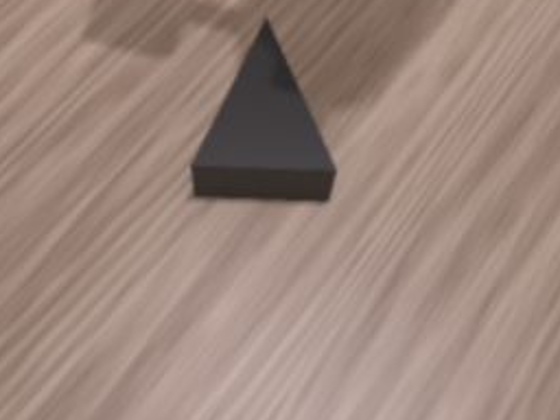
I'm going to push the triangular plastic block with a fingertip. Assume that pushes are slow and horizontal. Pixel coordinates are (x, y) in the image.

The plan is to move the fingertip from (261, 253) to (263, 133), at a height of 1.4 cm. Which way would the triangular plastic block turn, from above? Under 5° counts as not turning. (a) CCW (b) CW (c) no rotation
c
